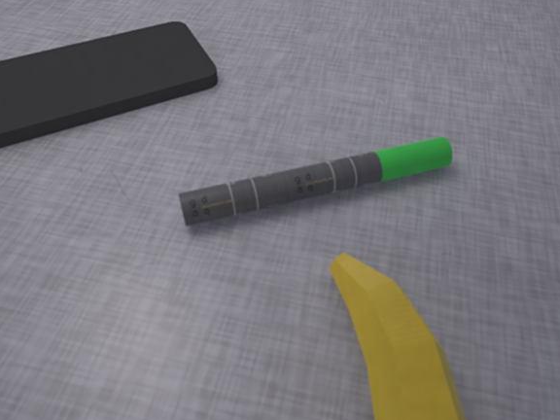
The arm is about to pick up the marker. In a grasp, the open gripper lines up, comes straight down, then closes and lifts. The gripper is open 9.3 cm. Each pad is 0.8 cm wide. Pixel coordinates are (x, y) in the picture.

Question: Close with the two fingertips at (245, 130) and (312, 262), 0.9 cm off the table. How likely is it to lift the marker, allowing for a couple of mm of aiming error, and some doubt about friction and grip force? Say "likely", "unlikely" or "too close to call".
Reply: too close to call
